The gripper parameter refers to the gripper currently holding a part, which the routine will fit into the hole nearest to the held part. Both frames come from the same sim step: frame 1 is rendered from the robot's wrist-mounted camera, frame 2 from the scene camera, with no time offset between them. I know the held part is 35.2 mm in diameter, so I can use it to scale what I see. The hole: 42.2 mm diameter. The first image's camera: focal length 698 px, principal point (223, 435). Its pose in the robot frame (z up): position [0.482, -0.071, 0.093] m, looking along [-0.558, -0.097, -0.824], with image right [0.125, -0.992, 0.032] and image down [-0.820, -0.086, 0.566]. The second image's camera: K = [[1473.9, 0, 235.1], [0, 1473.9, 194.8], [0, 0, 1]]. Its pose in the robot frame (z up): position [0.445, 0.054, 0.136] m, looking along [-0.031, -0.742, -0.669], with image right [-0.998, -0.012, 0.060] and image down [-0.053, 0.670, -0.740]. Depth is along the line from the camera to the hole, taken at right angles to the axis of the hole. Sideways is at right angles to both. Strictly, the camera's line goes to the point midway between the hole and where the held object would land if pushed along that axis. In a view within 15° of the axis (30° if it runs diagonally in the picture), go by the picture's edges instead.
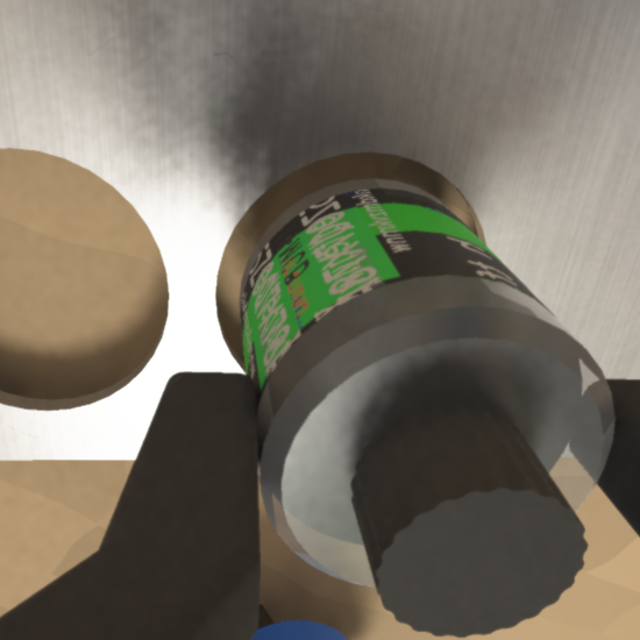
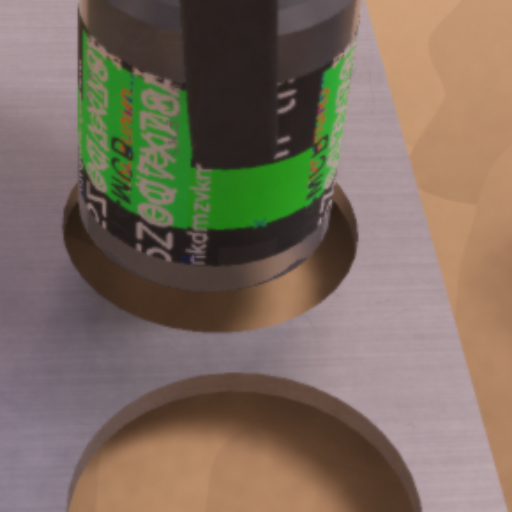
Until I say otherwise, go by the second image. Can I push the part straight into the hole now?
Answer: Yes. It's lined up and straight, so push it straight in.

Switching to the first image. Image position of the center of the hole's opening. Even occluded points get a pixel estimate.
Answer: (350, 295)

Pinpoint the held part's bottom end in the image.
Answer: (354, 294)

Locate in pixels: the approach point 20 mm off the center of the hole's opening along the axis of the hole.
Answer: (378, 356)

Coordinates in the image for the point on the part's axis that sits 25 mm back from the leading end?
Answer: (392, 378)

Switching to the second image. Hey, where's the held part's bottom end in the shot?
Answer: (204, 211)

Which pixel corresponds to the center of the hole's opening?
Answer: (211, 223)

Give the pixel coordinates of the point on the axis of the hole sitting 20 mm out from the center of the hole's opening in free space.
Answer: (218, 114)

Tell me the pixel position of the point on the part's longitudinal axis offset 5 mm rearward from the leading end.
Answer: (206, 185)

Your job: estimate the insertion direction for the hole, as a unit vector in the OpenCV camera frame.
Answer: [-0.06, 0.74, 0.67]

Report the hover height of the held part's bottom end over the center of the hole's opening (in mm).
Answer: 2.3 mm

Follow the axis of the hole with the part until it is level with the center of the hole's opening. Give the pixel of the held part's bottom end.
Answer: (203, 223)

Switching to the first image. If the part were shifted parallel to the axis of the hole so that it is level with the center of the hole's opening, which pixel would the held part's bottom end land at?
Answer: (351, 289)
